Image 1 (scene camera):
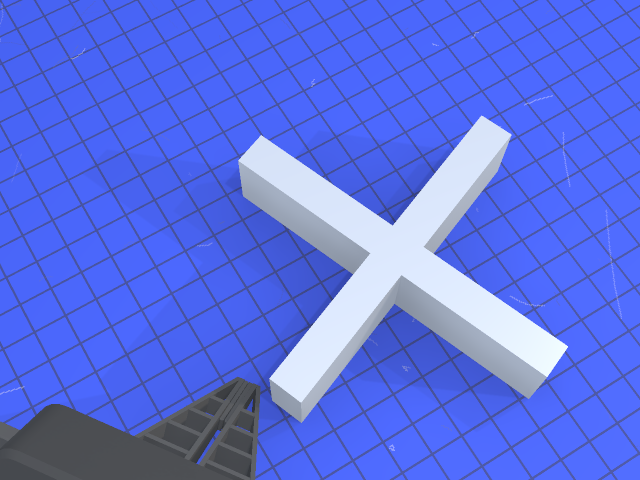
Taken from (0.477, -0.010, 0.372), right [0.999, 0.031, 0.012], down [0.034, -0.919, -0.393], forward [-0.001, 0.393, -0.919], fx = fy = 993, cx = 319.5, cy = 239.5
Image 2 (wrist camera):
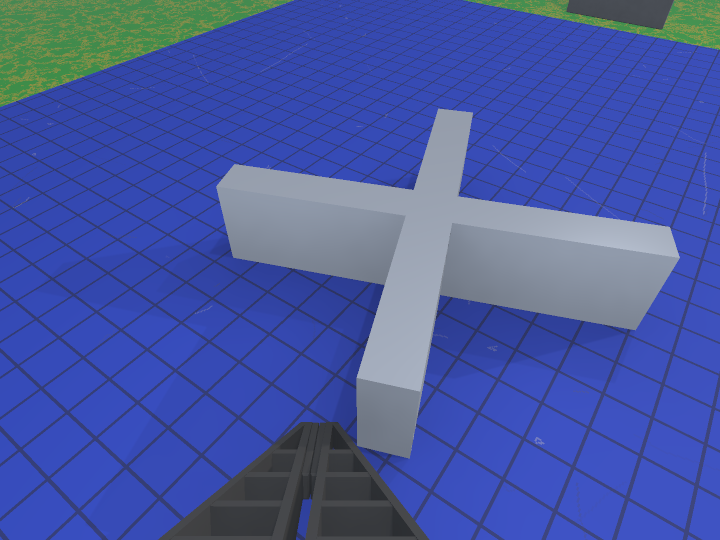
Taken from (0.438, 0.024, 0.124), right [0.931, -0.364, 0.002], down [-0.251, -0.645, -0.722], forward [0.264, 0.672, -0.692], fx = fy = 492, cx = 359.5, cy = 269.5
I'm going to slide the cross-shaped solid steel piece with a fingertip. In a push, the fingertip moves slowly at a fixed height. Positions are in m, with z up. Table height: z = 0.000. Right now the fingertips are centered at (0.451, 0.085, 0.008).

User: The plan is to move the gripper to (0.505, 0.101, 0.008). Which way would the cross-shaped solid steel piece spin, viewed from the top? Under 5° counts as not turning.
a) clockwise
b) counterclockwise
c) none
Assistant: b
